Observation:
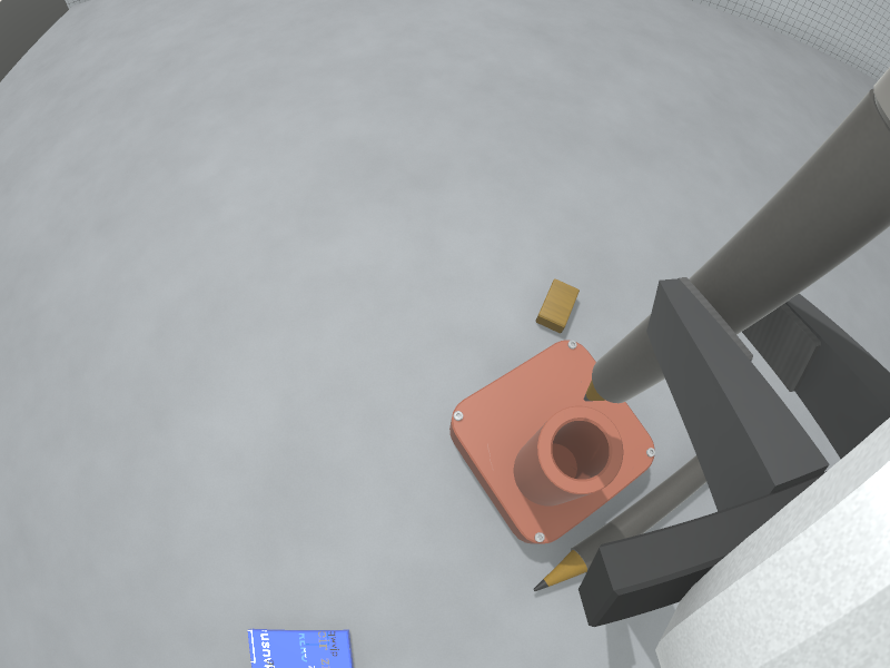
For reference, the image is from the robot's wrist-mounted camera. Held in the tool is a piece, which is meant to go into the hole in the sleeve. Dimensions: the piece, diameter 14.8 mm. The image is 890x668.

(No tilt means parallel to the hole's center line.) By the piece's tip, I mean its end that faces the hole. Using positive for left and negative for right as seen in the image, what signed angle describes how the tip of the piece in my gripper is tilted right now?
2°
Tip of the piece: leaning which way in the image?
Left
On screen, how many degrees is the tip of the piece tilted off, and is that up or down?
4°, up
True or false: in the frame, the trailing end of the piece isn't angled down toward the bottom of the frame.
False
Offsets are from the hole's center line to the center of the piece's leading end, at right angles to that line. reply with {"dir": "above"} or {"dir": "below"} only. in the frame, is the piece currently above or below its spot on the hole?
{"dir": "above"}
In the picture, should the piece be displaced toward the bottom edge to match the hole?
Yes
